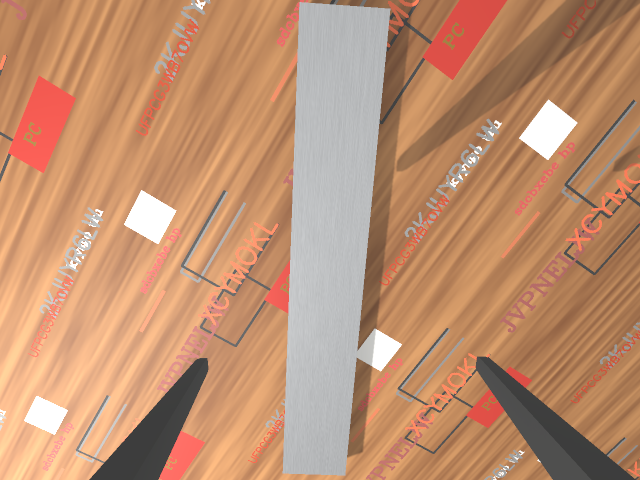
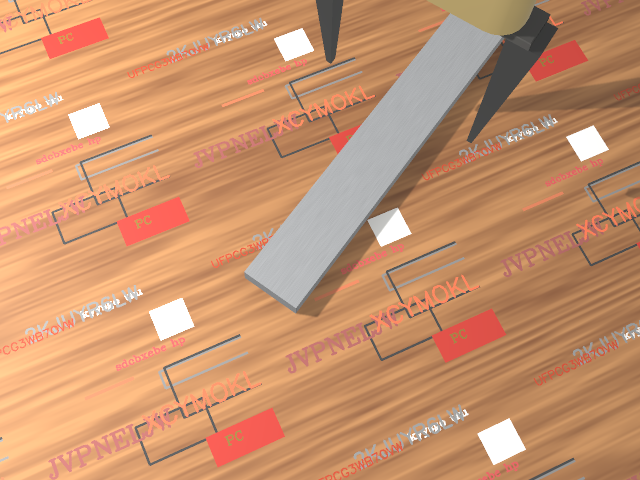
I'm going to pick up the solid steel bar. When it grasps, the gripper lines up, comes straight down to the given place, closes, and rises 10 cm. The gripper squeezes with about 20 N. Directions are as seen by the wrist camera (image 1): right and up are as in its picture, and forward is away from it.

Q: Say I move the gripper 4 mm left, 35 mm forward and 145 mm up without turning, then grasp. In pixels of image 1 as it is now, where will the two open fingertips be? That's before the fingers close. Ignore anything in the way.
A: (226, 29) and (432, 31)

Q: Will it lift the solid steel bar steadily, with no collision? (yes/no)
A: no

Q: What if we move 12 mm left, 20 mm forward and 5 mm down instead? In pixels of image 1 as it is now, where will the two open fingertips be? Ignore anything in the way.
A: (195, 357) and (424, 355)

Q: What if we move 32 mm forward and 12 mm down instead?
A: (232, 362) and (442, 361)

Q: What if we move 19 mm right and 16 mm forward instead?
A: (267, 349) and (503, 347)

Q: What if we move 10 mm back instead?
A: (196, 375) and (491, 373)

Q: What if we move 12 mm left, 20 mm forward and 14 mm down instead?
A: (197, 377) and (425, 375)

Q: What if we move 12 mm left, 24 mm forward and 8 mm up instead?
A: (200, 323) and (423, 322)

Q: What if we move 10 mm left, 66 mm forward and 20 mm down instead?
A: (230, 353) and (401, 352)
